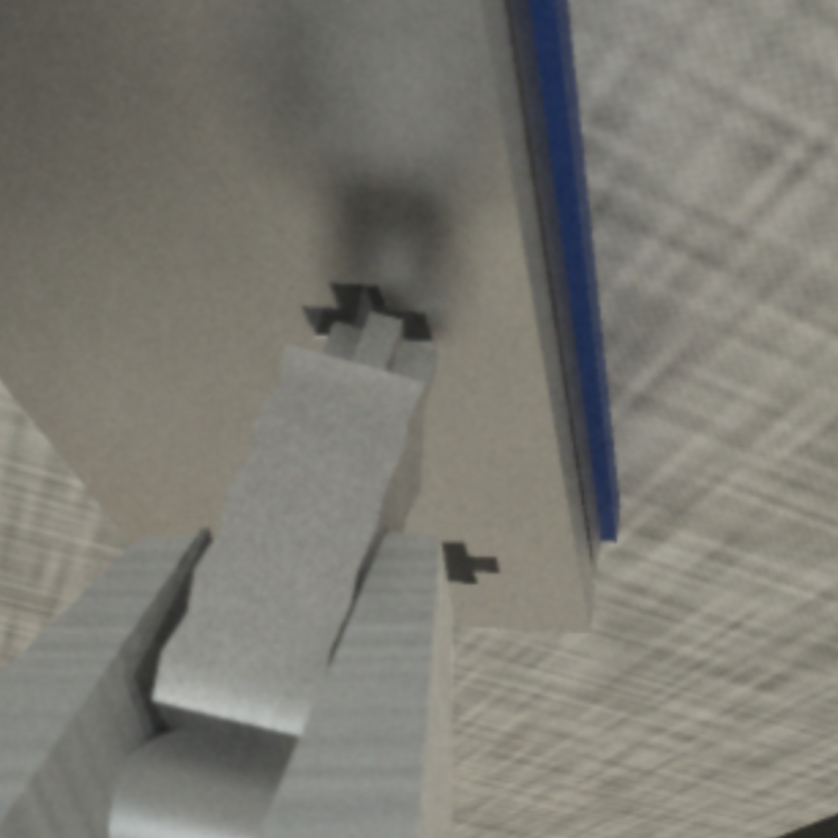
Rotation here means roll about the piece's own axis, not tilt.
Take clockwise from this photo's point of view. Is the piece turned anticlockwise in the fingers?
No
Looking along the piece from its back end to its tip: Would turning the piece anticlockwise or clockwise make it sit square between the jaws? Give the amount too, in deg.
13° anticlockwise
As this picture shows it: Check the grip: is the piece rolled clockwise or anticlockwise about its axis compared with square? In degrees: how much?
13° clockwise
